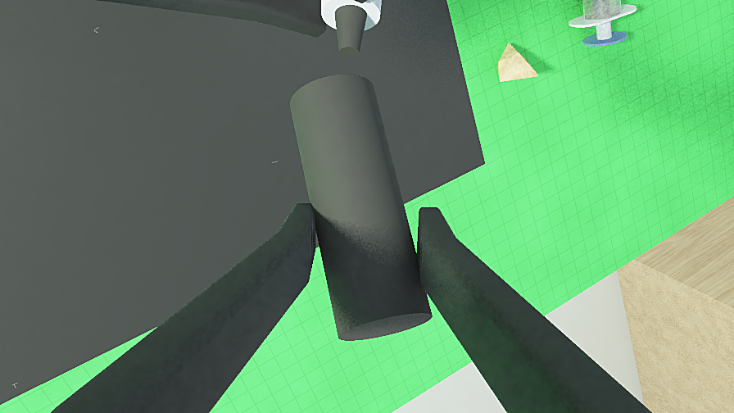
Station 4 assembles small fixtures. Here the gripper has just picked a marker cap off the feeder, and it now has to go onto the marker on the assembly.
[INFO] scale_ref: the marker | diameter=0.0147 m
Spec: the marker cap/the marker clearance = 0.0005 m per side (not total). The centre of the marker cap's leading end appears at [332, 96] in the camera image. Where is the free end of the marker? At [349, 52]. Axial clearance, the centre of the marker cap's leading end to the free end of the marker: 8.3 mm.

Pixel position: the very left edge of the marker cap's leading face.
[289, 103]

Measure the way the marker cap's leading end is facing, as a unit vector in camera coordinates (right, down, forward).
[-0.22, -0.92, 0.34]

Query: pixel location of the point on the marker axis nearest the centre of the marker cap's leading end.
[347, 85]

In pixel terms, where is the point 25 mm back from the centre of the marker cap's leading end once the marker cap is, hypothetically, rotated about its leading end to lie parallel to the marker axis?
[326, 201]

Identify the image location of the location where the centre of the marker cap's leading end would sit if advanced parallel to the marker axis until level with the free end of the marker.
[333, 64]

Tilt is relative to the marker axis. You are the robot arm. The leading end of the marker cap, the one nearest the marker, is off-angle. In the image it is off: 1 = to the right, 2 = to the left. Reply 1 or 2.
2

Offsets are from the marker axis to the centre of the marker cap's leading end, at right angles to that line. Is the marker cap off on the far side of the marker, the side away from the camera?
Yes

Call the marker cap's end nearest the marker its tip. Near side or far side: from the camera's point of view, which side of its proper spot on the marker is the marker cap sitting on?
Far side
